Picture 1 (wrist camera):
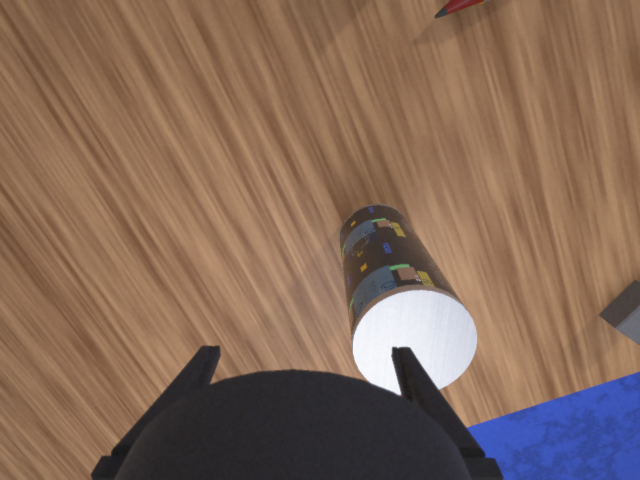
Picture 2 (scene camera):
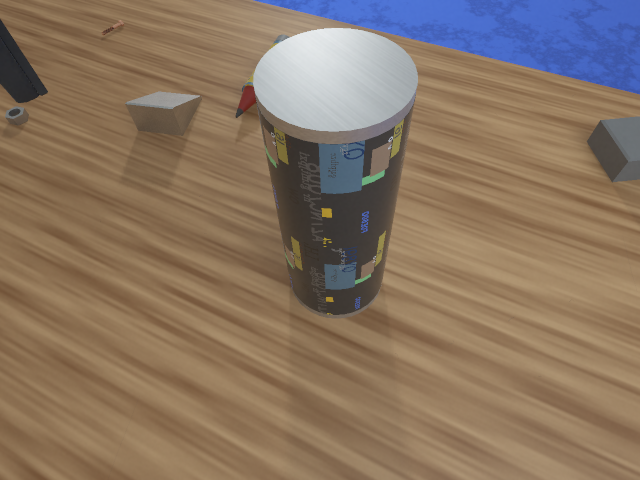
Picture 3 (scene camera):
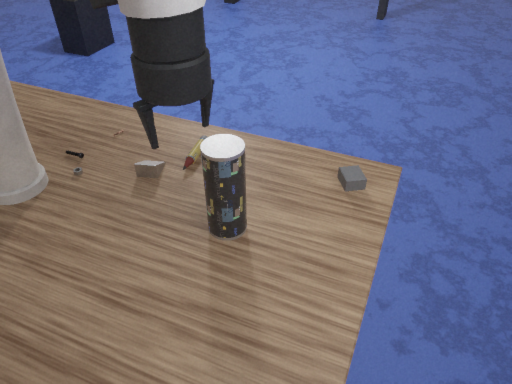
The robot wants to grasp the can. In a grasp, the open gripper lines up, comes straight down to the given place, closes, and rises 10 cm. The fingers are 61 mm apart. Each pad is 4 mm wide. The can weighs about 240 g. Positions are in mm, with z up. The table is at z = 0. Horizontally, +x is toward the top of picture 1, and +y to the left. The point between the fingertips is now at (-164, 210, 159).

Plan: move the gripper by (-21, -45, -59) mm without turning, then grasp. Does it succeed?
Yes

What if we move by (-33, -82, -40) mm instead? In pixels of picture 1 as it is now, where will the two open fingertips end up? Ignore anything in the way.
(416, 357) and (544, 358)

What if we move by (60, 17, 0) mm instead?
(149, 185) and (348, 186)
